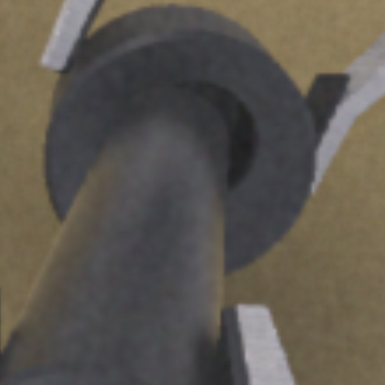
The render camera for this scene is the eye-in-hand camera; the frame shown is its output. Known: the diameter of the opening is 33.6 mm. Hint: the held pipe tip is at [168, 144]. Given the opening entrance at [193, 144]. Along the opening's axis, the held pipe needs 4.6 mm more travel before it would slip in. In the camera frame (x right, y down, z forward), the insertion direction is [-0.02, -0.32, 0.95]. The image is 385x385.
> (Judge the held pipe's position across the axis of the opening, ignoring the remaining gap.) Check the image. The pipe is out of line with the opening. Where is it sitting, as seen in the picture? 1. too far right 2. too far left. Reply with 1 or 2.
2

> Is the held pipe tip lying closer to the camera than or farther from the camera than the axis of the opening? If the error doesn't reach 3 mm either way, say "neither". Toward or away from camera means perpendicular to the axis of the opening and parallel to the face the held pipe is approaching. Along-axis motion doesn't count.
Closer

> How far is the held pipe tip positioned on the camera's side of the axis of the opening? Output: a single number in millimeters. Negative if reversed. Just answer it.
4

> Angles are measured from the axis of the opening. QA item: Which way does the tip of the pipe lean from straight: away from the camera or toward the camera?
The tip leans 4° away from the camera.

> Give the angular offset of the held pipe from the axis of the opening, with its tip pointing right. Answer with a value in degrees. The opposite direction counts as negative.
10
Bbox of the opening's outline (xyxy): [132, 85, 254, 200]
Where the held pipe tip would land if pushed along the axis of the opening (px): [166, 138]
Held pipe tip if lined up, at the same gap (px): [195, 150]
